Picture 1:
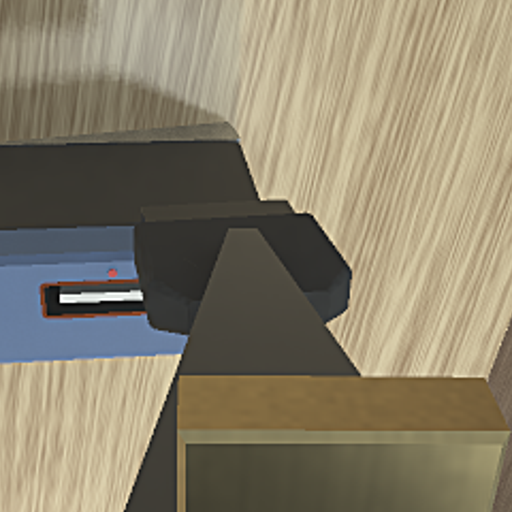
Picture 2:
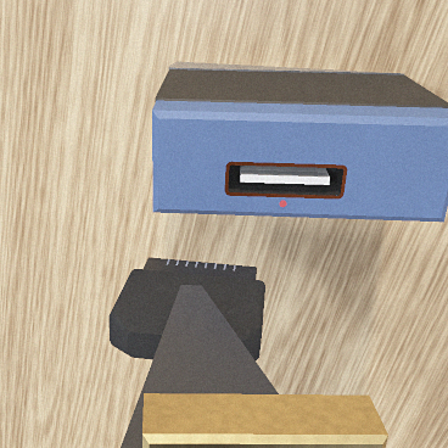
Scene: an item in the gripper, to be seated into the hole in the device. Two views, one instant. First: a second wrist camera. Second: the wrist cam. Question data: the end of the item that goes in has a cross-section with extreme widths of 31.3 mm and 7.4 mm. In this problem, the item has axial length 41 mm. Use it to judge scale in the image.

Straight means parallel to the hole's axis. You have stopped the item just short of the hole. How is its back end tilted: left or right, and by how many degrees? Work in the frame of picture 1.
Right, 5°

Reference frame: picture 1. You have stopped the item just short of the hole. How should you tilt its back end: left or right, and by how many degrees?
Left, 5°

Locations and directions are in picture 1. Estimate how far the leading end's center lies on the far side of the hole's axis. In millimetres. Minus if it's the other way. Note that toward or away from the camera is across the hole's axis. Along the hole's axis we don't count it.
-23

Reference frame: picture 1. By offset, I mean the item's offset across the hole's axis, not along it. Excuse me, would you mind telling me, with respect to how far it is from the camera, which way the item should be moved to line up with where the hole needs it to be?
Farther from the camera

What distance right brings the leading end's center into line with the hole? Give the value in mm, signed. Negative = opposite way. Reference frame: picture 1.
-24

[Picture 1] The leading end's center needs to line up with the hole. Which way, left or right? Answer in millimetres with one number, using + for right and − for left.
-24

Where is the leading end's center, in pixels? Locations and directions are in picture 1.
(214, 218)

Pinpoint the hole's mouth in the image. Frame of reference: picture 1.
(114, 298)

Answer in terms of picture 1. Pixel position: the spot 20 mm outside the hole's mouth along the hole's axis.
(113, 344)

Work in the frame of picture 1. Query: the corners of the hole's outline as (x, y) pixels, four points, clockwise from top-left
(43, 286), (181, 280), (182, 309), (46, 315)

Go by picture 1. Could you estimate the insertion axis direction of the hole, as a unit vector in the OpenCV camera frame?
[-0.12, -0.48, 0.87]

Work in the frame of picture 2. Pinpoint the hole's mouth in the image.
(285, 180)

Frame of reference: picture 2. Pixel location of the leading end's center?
(201, 273)

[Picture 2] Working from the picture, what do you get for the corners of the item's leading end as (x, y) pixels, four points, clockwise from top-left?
(148, 256), (257, 266), (255, 289), (148, 279)

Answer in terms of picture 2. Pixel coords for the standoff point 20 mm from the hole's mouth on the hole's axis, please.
(291, 204)

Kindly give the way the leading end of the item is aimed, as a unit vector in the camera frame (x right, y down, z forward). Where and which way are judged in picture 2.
[0.14, -0.50, 0.85]

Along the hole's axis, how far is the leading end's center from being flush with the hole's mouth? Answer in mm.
11 mm

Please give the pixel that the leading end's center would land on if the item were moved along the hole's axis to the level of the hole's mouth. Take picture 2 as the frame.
(202, 257)

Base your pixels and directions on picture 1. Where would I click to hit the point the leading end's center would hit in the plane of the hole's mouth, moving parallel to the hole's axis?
(210, 198)

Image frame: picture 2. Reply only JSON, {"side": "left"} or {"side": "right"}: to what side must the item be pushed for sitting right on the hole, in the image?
{"side": "right"}
